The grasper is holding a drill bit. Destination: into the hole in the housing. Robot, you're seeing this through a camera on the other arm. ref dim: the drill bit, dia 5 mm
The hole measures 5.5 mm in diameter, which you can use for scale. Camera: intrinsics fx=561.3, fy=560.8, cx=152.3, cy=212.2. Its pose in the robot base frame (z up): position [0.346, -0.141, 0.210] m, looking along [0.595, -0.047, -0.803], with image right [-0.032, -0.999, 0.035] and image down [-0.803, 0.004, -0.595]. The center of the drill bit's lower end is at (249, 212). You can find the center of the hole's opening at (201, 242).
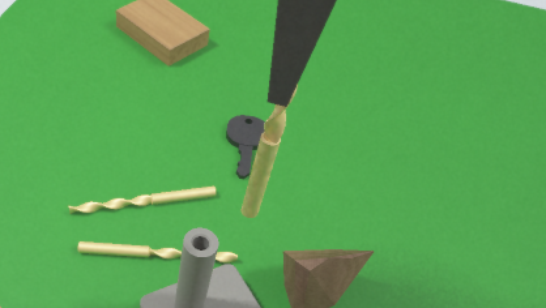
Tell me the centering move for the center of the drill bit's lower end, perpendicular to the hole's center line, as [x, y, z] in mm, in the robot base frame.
[4.2, 11.4, 0.0]
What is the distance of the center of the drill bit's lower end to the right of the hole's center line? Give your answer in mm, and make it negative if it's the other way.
12.1
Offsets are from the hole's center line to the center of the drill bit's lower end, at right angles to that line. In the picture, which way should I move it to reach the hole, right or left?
left
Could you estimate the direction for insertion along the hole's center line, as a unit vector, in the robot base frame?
[0.00, 0.00, -1.00]
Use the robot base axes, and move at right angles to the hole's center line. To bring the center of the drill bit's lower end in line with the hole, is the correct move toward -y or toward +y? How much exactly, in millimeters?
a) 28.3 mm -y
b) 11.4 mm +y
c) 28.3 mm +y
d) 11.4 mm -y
b
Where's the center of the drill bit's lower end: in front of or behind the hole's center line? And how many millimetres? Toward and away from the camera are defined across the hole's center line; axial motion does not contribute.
0.7 mm in front
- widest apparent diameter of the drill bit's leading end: 14 px
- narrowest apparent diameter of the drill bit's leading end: 11 px
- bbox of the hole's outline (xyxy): [192, 235, 209, 249]
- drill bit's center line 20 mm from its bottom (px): (262, 166)
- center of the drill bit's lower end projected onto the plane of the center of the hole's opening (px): (237, 252)
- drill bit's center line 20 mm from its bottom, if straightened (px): (262, 166)
